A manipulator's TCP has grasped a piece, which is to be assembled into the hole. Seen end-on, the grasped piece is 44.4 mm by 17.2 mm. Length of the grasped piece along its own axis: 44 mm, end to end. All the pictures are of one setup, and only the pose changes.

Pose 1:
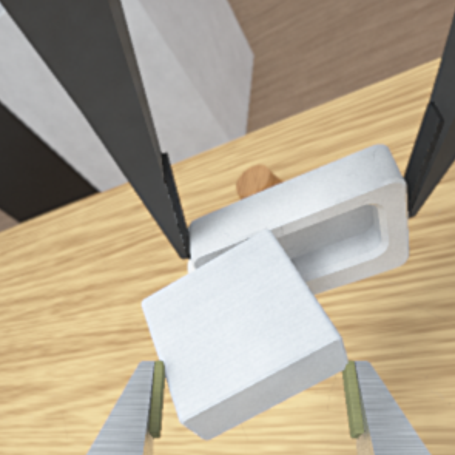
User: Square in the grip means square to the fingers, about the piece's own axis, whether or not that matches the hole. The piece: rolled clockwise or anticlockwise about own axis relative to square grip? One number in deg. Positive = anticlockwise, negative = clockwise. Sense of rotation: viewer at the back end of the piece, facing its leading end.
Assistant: +22
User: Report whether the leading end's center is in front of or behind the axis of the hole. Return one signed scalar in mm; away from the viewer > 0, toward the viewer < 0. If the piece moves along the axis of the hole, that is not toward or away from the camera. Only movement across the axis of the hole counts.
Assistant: -6
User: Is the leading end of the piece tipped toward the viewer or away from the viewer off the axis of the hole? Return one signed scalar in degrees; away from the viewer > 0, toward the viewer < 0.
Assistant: +4
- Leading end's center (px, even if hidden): (213, 281)
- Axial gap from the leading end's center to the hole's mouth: 7 mm

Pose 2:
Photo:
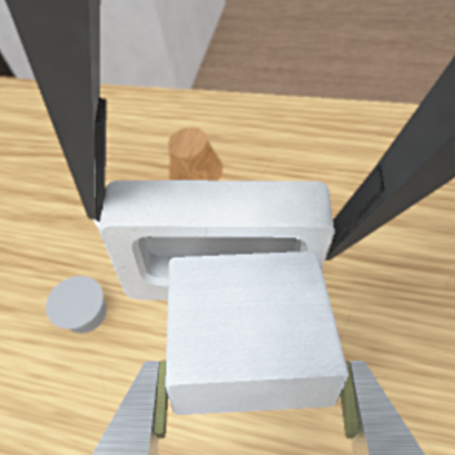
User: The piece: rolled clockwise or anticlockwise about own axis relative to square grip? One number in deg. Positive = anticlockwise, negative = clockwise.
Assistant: 0
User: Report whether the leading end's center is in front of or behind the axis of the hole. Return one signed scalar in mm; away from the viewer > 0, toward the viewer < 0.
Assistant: +1
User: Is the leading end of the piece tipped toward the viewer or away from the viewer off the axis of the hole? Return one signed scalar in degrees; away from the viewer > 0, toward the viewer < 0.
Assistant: +11
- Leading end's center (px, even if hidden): (243, 274)
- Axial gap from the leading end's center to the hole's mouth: 3 mm

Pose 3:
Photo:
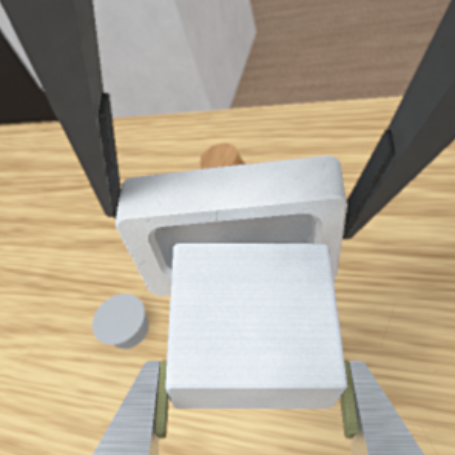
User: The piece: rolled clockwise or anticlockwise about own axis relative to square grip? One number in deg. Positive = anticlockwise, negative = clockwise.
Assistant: -1
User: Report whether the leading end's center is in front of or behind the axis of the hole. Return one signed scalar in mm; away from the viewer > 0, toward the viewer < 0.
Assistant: -2
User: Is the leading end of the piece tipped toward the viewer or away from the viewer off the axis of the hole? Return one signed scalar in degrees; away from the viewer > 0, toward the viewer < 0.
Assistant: -2
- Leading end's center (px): (250, 261)
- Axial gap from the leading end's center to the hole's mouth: 7 mm

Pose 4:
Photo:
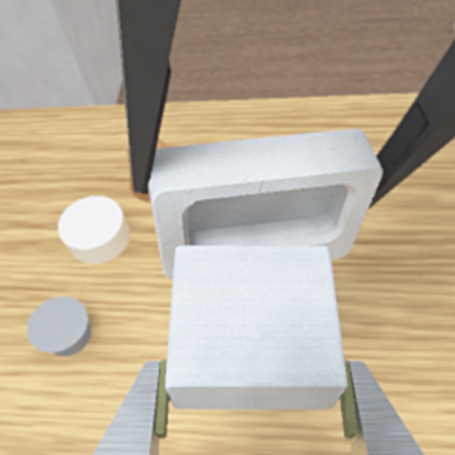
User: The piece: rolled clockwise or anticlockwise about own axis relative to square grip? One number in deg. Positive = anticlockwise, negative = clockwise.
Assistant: 0
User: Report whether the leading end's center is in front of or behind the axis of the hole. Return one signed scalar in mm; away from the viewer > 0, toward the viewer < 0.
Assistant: +2
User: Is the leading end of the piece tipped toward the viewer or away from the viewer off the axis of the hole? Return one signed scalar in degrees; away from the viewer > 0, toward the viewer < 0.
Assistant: +3
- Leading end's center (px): (251, 263)
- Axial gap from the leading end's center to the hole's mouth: 11 mm

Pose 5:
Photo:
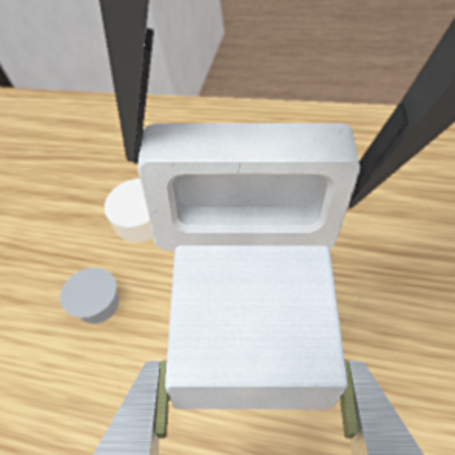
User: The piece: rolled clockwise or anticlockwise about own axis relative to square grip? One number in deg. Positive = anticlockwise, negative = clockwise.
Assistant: 0
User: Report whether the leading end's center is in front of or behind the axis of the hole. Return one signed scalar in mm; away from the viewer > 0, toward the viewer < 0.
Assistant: 0
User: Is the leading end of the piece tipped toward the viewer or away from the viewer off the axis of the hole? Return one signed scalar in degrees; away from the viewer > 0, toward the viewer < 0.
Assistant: 0
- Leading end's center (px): (251, 263)
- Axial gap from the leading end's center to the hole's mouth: 24 mm

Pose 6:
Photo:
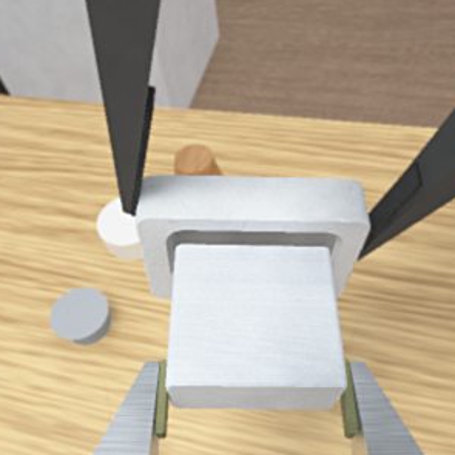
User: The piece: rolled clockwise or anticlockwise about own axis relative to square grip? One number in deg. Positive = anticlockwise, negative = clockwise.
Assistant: -1
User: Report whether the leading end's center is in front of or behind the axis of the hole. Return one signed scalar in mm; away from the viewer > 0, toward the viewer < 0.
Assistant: -2
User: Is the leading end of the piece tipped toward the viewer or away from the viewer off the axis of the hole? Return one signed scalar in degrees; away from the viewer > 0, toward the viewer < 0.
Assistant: 0
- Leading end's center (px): (251, 263)
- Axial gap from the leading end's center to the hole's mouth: 3 mm

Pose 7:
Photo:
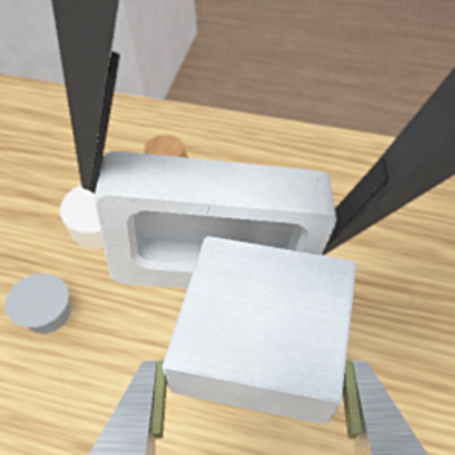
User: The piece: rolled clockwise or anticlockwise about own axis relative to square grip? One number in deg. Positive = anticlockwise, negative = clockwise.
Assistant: 0
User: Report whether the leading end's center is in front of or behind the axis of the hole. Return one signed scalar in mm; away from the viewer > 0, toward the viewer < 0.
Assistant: +4
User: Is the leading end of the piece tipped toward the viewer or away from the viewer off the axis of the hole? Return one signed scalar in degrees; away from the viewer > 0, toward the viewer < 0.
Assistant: +1
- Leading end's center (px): (276, 266)
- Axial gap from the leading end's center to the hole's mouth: 5 mm

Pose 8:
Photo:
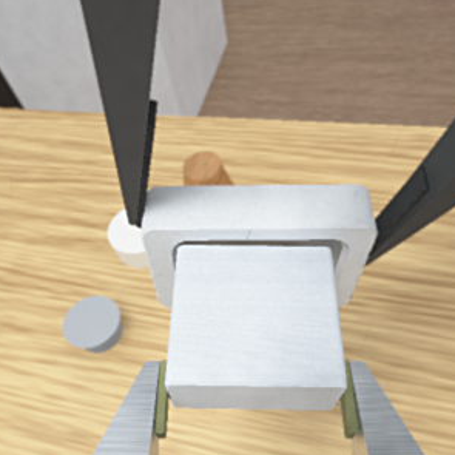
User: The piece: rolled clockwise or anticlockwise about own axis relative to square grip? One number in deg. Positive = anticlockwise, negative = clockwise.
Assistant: 0
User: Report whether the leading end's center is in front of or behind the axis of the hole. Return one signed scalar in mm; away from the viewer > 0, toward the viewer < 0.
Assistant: -3
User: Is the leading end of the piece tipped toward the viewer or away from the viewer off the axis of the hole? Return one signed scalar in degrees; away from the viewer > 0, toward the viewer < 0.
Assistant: 0
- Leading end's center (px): (253, 264)
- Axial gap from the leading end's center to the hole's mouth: 1 mm
